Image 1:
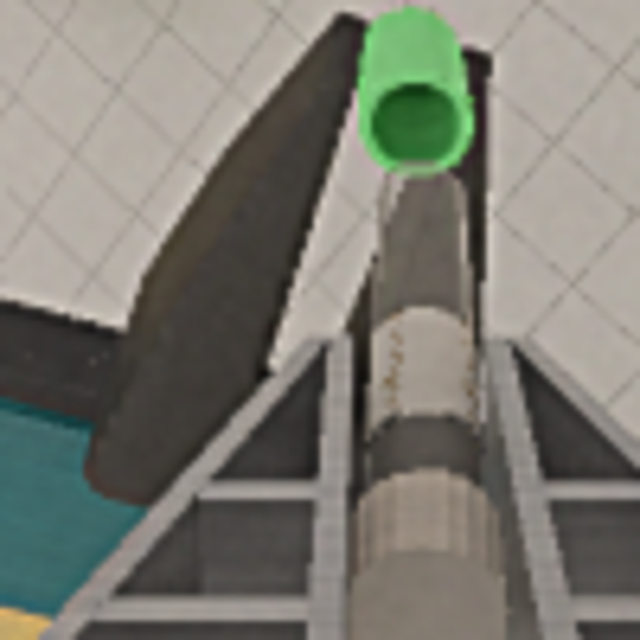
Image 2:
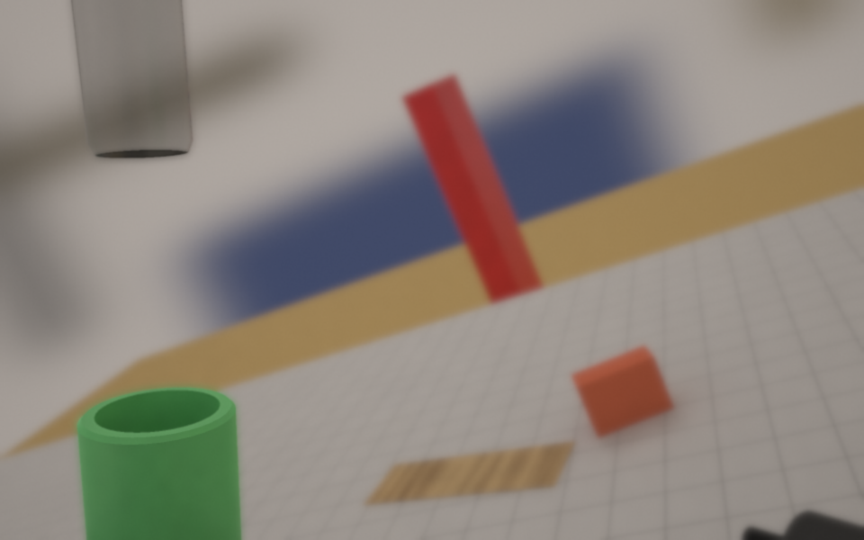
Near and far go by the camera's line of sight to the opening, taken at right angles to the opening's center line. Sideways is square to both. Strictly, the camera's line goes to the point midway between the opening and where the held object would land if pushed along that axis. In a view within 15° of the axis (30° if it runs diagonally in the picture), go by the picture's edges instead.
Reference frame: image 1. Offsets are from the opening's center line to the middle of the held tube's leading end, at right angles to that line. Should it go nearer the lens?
No
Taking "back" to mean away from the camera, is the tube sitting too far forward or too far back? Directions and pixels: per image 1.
too far forward
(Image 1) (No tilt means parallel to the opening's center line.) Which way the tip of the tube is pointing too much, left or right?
It points too much to the right.
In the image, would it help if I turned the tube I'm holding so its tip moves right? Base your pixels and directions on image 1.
No
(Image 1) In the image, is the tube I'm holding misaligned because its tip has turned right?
Yes
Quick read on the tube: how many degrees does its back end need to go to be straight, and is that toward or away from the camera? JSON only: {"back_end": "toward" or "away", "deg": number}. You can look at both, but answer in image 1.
{"back_end": "toward", "deg": 4.4}
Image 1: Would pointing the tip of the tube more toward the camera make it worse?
Yes
